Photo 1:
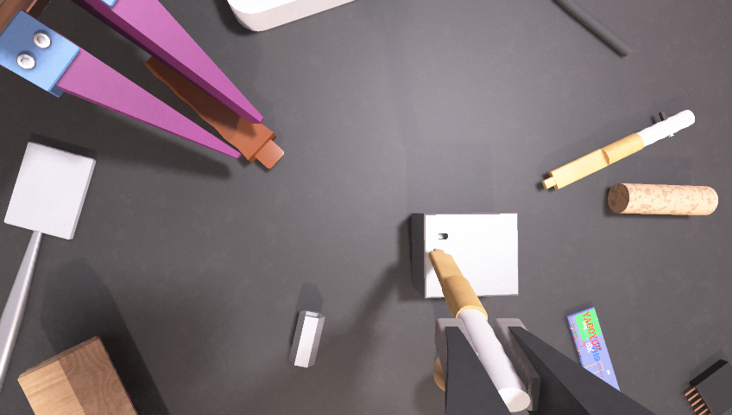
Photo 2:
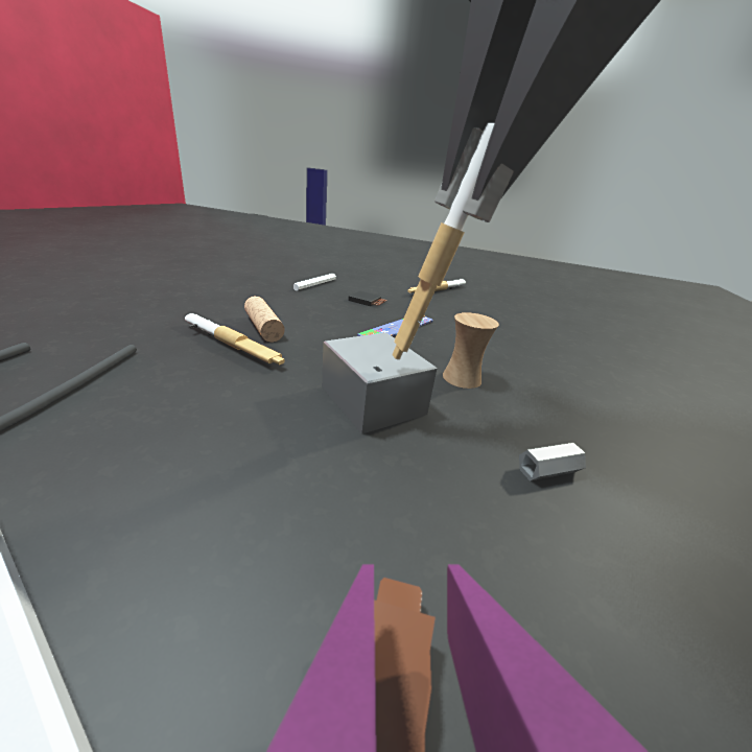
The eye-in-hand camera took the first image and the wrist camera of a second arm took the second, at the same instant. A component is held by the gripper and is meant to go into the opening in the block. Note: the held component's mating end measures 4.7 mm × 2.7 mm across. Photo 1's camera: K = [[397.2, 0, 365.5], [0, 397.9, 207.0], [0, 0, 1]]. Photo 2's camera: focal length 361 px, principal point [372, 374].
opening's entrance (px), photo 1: [442, 236]
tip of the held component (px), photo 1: [438, 251]
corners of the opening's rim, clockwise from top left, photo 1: [437, 233], [447, 233], [448, 239], [437, 239]
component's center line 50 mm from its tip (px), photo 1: [465, 308]
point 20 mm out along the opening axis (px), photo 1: [456, 239]
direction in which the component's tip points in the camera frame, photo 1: [0.00, -0.25, 0.97]
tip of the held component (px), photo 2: [395, 357]
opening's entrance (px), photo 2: [377, 368]
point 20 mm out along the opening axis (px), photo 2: [382, 327]
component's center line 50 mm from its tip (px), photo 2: [445, 245]
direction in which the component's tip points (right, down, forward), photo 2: [-0.35, 0.84, 0.41]
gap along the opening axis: 7 mm
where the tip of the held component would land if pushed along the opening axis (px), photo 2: [393, 370]
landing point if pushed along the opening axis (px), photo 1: [433, 249]
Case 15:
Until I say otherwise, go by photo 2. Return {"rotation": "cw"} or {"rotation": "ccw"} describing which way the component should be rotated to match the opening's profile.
{"rotation": "ccw"}
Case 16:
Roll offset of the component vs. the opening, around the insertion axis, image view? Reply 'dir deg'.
cw 12
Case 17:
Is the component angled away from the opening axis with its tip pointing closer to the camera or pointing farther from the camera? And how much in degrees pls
closer, 4 deg
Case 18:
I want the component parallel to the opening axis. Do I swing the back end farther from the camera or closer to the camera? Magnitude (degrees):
closer, 4 deg
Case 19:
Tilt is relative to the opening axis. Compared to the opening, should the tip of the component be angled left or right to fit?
Right.
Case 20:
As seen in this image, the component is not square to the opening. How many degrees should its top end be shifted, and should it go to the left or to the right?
15 degrees, to the left
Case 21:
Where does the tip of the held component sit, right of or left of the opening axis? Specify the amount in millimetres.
right, 7 mm
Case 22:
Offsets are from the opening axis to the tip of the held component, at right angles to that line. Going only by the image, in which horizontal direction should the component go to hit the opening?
Leftward
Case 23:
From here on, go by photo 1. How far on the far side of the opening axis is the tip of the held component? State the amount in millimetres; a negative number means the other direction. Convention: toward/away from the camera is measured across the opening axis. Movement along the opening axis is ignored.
-2
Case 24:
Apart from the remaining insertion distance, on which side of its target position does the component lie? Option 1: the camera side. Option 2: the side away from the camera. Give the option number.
1
